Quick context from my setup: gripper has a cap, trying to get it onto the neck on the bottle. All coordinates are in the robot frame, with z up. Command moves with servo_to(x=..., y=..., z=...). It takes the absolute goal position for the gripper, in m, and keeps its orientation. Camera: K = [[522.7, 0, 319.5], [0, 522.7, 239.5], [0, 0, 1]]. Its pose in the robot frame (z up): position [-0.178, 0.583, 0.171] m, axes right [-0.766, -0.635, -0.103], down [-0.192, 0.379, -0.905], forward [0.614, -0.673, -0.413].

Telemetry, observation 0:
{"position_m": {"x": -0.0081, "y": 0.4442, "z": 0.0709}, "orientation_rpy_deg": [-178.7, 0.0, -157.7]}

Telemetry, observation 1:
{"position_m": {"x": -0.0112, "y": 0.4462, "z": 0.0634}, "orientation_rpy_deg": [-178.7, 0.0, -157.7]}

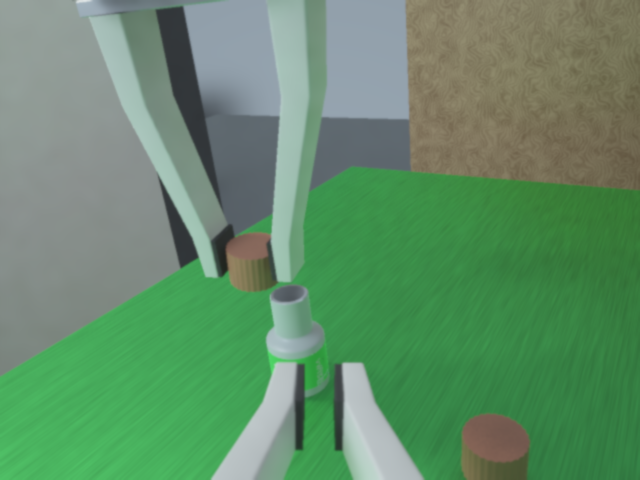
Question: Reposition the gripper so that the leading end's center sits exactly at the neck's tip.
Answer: servo_to(x=-0.0244, y=0.4394, z=0.0546)

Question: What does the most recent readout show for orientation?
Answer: [-178.7, 0.0, -157.7]

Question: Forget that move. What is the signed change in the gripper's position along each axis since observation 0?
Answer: {"x": -0.0031, "y": 0.0020, "z": -0.0075}
